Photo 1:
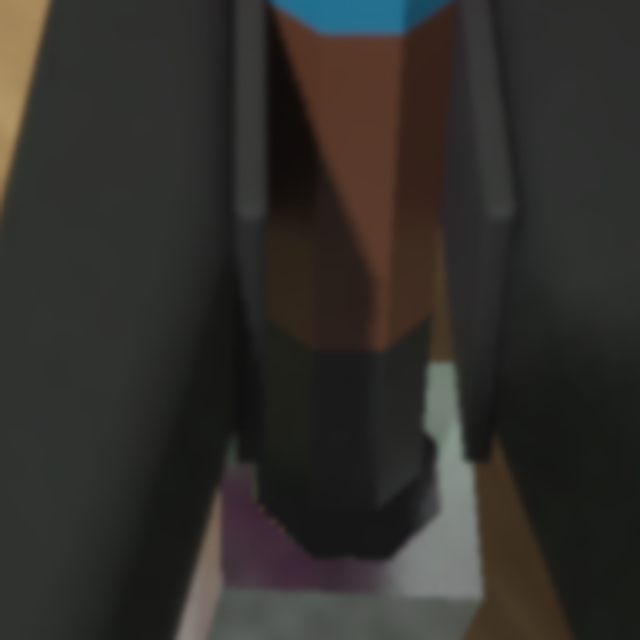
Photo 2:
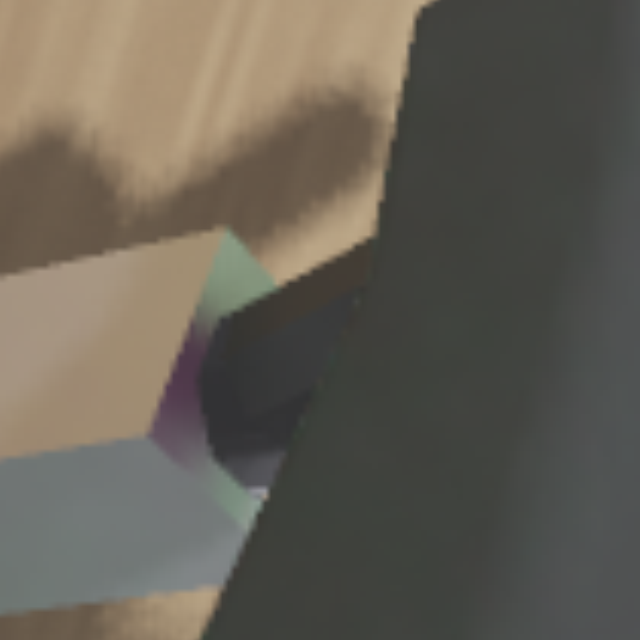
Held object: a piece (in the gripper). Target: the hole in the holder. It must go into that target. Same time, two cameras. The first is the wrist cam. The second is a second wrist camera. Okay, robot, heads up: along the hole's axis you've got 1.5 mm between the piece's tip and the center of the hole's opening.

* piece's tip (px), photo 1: [340, 446]
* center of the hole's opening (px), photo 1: [347, 471]
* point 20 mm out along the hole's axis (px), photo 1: [411, 297]
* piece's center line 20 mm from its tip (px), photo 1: [349, 192]
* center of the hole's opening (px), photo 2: [260, 401]
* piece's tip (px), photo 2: [278, 380]
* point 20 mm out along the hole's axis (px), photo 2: [552, 351]
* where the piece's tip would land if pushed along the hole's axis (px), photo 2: [258, 384]
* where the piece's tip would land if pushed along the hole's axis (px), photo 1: [335, 458]
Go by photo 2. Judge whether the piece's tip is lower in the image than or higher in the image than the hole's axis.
higher
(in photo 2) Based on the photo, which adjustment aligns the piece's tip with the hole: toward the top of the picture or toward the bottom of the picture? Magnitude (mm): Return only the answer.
1.0 mm down
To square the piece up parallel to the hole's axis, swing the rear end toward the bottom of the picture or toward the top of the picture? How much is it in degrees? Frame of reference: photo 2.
15 deg down
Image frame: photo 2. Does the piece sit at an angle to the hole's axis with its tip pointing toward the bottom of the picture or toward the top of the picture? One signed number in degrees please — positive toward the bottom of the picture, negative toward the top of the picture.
15
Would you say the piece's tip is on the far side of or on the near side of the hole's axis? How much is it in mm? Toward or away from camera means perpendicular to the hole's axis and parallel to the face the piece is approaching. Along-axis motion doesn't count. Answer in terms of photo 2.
0.1 mm to the far side
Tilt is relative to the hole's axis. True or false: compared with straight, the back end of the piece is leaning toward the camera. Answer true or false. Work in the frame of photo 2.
false
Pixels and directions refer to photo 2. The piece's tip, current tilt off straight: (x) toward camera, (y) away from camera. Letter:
x
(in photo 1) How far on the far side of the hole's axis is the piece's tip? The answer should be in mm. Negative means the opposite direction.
0.6
